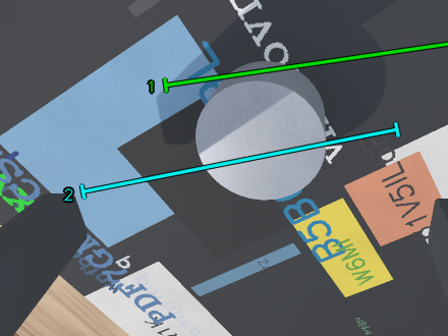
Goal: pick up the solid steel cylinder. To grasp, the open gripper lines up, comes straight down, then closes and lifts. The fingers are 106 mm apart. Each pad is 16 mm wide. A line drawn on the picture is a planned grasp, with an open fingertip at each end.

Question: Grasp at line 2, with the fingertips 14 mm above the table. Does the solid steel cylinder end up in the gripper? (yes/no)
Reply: yes
